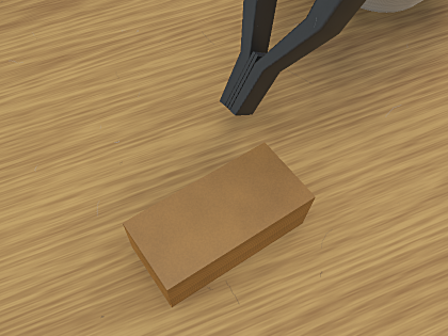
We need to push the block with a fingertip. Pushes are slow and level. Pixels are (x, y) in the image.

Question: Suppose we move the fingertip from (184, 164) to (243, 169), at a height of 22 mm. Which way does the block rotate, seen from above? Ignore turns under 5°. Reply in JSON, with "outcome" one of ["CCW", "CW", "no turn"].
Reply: {"outcome": "CW"}
